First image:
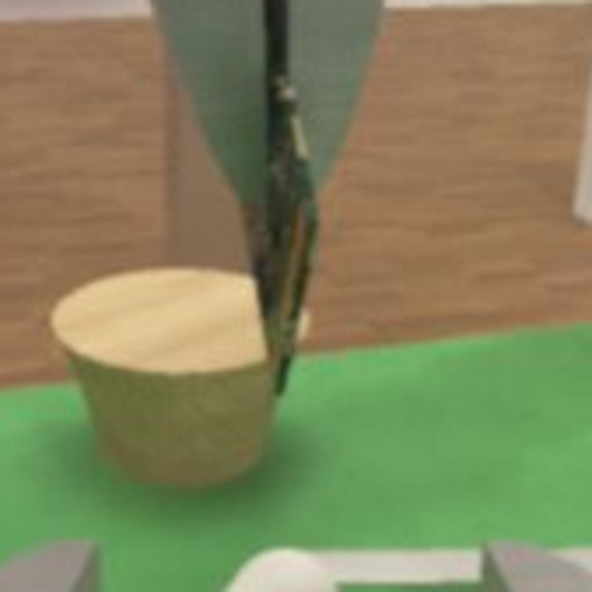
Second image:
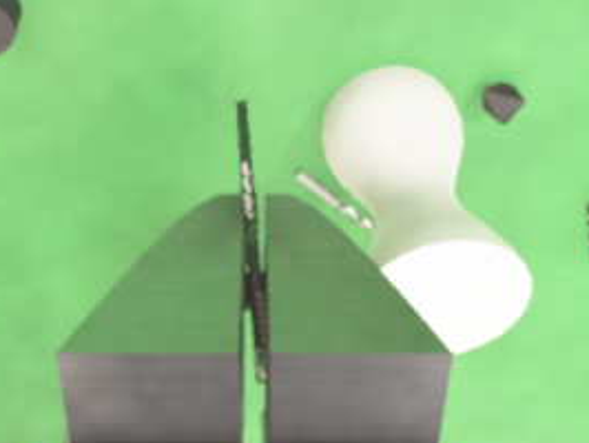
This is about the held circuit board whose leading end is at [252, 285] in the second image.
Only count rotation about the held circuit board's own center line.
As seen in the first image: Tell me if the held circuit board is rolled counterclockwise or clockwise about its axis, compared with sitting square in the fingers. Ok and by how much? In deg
Clockwise, 5°
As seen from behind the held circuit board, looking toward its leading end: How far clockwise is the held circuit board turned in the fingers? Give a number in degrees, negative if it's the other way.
-5
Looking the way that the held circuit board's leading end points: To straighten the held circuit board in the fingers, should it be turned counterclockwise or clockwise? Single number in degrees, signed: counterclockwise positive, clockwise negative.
-5
